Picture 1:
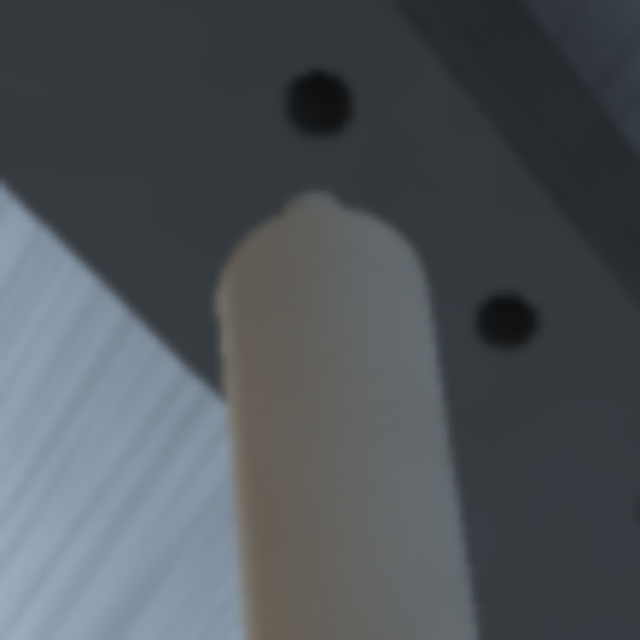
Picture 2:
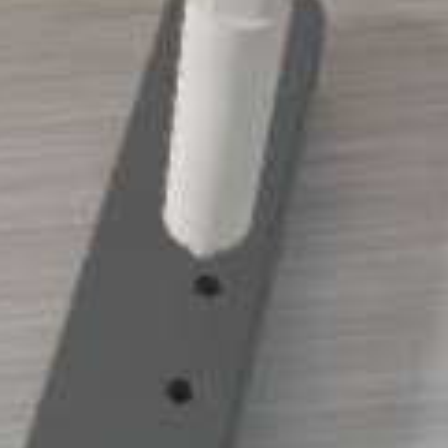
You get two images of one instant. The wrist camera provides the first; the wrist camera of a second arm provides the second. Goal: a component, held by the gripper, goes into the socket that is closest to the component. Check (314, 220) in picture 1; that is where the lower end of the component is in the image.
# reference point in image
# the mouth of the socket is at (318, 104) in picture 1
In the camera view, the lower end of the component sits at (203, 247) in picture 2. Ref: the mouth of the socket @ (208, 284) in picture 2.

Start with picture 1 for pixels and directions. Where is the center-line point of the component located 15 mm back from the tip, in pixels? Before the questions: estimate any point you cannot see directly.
(334, 404)
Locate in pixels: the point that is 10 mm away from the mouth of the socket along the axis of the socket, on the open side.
(313, 217)
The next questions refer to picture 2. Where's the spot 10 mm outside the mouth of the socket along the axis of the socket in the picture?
(210, 236)
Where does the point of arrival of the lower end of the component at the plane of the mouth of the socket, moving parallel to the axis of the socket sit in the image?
(202, 288)
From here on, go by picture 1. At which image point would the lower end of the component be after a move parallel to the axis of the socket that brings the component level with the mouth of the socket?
(318, 123)
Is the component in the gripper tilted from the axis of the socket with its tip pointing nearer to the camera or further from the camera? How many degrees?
1° further
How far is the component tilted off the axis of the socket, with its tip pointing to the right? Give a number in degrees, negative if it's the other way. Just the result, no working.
-6
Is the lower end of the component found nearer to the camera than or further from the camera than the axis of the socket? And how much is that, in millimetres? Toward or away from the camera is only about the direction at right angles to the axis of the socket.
1.1 mm further
